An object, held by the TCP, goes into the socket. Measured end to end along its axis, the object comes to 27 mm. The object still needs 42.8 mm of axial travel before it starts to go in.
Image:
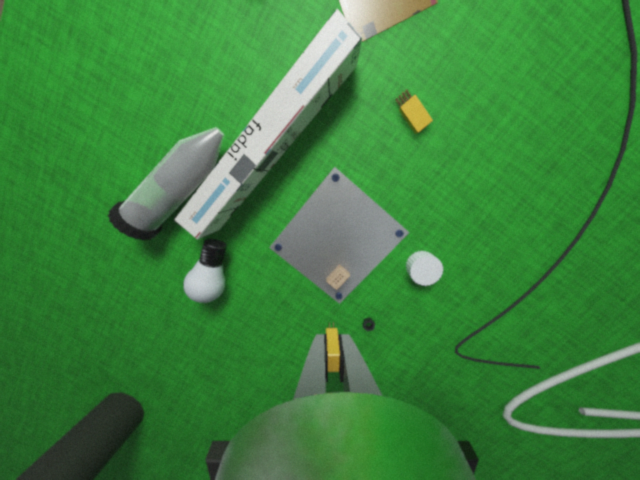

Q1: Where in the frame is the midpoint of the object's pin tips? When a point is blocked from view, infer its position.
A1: (331, 328)
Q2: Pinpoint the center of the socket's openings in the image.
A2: (338, 279)
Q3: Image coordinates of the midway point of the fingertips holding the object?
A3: (332, 344)
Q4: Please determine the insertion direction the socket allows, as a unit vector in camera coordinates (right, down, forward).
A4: [0.06, -0.25, 0.97]
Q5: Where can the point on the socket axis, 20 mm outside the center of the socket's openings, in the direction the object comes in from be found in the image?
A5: (338, 291)
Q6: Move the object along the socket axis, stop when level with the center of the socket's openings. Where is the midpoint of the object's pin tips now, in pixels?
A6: (332, 295)
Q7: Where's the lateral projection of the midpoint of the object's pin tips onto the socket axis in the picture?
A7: (338, 308)
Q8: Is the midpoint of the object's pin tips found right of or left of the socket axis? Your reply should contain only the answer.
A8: left
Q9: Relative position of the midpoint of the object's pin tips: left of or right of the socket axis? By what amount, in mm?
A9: left, 4.7 mm
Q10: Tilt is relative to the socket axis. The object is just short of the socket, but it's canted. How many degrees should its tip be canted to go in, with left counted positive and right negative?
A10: -4°
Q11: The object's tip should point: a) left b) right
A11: b
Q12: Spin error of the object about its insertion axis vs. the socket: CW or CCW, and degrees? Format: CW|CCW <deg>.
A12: CCW 40
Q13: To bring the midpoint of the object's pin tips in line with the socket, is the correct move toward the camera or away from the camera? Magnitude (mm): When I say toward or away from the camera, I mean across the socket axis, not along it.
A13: toward, 14.0 mm
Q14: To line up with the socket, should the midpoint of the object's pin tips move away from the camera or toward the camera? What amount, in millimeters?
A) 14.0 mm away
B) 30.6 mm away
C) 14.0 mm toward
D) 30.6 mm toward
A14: C
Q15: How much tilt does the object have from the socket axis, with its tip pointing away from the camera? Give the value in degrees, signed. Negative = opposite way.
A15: -4
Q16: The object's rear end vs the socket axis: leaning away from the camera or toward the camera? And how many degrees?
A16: away, 4°
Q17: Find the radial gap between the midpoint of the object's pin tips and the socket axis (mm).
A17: 14.8 mm
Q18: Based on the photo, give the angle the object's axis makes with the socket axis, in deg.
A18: 6°
